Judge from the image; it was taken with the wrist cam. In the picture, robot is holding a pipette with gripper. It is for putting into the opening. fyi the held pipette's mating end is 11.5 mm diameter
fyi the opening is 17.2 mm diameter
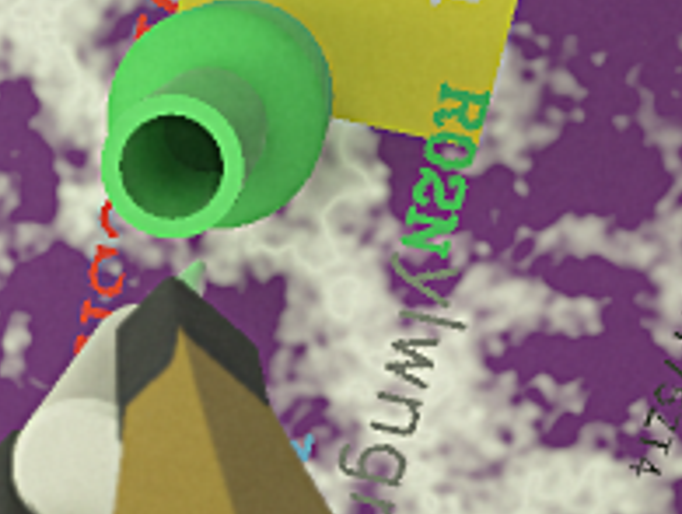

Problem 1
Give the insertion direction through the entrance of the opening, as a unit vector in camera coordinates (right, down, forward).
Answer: [0.17, -0.29, 0.94]
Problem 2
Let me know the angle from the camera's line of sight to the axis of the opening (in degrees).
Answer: 11
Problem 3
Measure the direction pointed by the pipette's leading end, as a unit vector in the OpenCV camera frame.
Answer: [0.17, -0.29, 0.94]
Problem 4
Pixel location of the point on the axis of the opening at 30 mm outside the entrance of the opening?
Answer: [144, 196]
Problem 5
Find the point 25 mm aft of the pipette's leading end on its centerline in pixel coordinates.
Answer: [178, 304]
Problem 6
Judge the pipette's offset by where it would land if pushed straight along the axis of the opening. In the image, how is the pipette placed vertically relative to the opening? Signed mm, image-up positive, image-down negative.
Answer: -13 mm
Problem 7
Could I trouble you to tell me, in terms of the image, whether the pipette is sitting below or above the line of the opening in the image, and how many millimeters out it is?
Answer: Below, 13 mm
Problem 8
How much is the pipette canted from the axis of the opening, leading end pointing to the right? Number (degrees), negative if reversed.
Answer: 0
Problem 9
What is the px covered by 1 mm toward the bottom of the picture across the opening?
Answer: 6.1
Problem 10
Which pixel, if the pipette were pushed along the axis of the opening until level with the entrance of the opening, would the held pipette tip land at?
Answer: [211, 244]
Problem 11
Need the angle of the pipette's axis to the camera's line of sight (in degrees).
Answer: 13
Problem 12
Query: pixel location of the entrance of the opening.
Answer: [171, 167]
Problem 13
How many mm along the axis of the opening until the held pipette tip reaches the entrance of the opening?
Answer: Can't tell exactly from nearly end-on: about 0 to 23 mm. A look from the side would help.
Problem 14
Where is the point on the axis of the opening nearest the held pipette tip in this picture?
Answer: [155, 184]
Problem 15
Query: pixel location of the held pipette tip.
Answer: [199, 267]
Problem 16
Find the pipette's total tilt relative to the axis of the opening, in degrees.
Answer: 0
